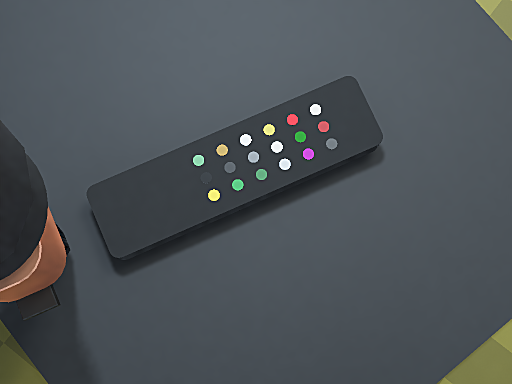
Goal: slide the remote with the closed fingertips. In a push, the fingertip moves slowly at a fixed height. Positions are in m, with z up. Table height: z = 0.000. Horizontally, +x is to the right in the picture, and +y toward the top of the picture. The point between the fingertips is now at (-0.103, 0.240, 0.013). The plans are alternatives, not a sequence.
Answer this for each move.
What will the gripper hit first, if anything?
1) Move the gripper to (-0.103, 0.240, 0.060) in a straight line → Nothing
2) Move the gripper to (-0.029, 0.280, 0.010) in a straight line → The remote
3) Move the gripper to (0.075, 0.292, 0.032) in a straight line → The remote
